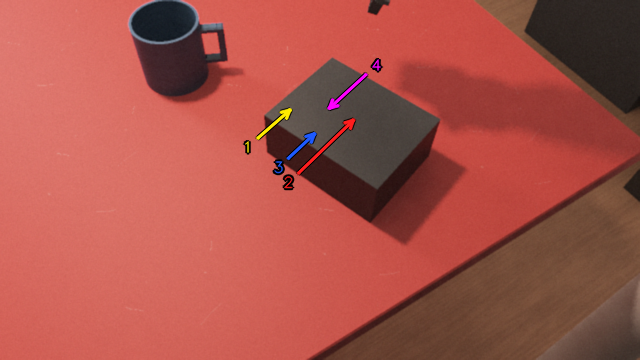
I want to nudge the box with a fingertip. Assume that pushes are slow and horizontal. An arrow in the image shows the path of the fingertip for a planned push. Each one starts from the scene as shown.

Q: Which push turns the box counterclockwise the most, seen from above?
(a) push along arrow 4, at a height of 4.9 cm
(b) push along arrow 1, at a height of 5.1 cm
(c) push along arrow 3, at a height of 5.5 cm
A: (a)
